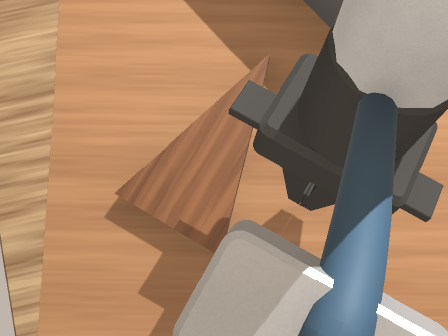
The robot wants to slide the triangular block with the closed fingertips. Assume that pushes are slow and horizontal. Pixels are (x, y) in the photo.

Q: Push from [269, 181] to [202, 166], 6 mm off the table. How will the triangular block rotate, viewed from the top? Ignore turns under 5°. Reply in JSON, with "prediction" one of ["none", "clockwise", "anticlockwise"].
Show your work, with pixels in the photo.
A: In the photo, it goes mostly left.
The center of mass is at [203, 167].
The push's line passes through the center of mass.
Pushing left, through the center of mass, slides it with almost no turn.
Answer: {"prediction": "none"}
